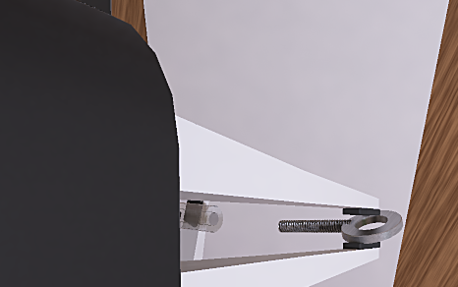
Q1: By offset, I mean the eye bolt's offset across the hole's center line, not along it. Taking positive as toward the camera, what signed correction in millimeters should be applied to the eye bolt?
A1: -3.1 mm
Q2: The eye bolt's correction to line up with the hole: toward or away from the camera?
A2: Away
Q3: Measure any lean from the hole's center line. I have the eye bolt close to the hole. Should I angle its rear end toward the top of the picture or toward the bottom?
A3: Bottom
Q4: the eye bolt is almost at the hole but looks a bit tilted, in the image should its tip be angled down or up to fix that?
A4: its tip should be angled up.
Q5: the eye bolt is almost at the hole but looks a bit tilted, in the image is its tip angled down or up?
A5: its tip is angled down.
